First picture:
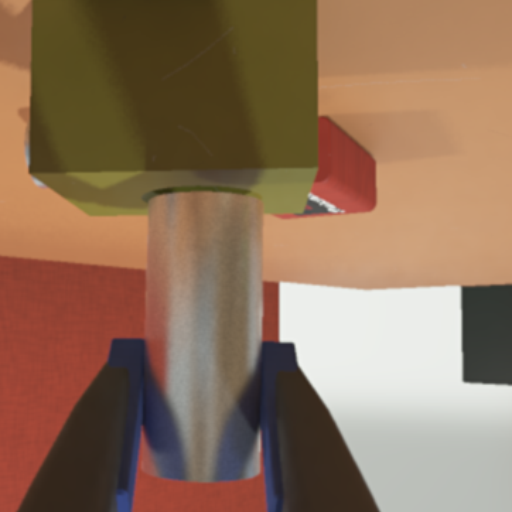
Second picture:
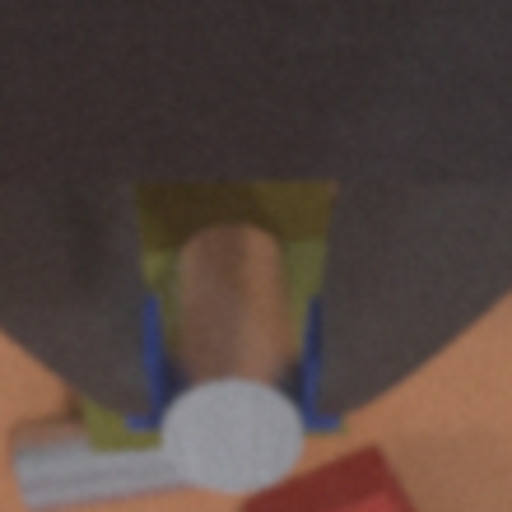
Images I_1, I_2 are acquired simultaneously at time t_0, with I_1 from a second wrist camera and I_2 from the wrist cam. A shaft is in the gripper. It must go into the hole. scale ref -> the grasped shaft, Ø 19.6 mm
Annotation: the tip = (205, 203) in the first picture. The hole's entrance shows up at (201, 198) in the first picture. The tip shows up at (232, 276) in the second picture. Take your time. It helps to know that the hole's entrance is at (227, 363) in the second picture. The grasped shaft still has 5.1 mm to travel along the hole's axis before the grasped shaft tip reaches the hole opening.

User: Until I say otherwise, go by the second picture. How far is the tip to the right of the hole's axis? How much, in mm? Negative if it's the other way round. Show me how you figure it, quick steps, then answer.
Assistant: Tip at (232, 276), hole at (227, 363)
Gap along the axis ≈ 5.1 mm
Pushed straight in, it lands at (232, 261)
Its miss has a component of 7.0 px to the right
Scale that way ≈ 5.67 px/mm
Offset = 7.0 / 5.67 = 1.2 mm
Answer: 1.2

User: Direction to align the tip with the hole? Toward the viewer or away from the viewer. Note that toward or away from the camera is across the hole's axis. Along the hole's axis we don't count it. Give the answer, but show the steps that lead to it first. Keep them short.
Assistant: The second picture: tip at (232, 276), hole at (227, 363)
The first picture: tip at (205, 203), hole at (201, 198)
Let g be the gap along the axis, d the offset away from the second picture's camera, and s the offset to the right in the second picture
s ≈ 1.2 mm
In the second picture it looks -14.7 mm out along the axis: 0.56 g + 0.83 d = -14.7
In the first picture it looks 0.8 mm out along the axis: 0.98 g + 0.2 d = 0.8
Solving: g = 5.1 mm, d = -21.2 mm
Answer: away
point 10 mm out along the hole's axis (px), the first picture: (201, 248)
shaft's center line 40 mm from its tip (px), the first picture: (201, 440)
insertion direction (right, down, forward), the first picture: [0.01, -1.00, 0.06]
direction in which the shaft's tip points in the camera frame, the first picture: [0.02, -1.00, 0.06]
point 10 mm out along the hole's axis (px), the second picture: (228, 395)
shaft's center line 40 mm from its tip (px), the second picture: (232, 417)
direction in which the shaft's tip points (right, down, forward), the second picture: [0.00, -0.60, 0.80]
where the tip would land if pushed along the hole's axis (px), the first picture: (206, 174)
